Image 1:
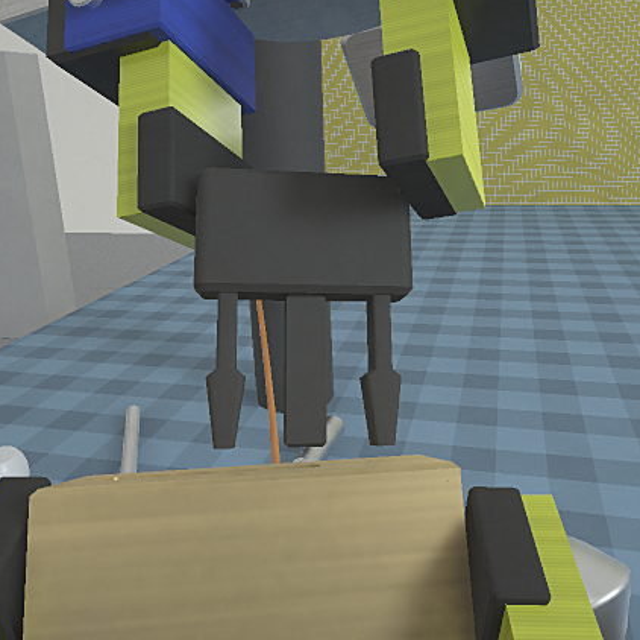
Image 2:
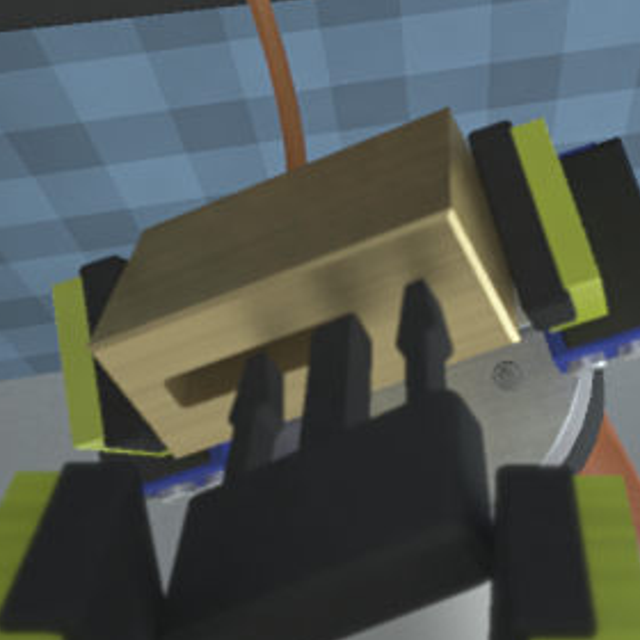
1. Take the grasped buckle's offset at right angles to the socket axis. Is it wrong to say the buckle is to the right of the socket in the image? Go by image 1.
No
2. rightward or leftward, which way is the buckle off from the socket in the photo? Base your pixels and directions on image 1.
rightward
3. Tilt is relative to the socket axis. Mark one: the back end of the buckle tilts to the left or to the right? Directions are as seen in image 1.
right
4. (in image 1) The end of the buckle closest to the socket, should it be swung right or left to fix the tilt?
It should be swung right.
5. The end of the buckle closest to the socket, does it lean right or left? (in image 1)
It leans left.
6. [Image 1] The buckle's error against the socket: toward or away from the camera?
Away
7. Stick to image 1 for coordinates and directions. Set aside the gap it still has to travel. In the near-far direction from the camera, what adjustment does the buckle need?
Move it nearer the camera.
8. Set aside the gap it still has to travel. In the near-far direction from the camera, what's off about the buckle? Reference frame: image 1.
It's too far from the camera.
